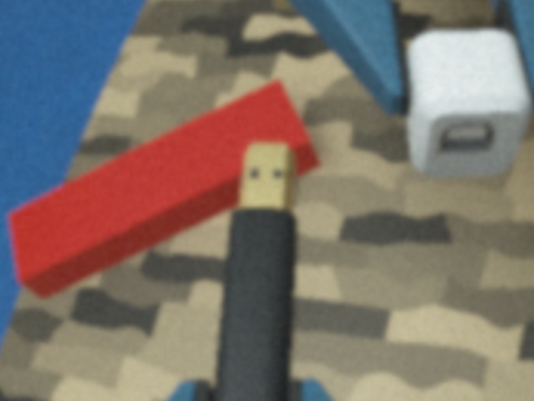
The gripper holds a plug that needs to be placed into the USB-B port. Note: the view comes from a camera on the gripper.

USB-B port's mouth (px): [467, 137]
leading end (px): [270, 155]
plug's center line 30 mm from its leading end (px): [256, 333]
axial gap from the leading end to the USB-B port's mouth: 3.7 mm
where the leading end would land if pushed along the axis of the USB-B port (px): [270, 136]
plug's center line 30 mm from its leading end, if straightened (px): [269, 333]
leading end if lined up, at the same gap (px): [470, 155]

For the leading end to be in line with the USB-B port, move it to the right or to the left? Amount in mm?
right, 32.6 mm

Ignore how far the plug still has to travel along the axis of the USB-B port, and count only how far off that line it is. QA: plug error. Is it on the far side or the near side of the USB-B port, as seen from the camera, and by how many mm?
Near side, 5.0 mm

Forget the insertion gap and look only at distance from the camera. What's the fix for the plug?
Move it away from the camera.

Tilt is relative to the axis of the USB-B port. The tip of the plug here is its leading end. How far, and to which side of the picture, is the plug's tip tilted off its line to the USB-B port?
3.7° to the right

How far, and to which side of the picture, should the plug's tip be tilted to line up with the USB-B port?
3.7° to the left

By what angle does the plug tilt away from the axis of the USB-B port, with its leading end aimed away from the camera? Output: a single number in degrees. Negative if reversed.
-0.1
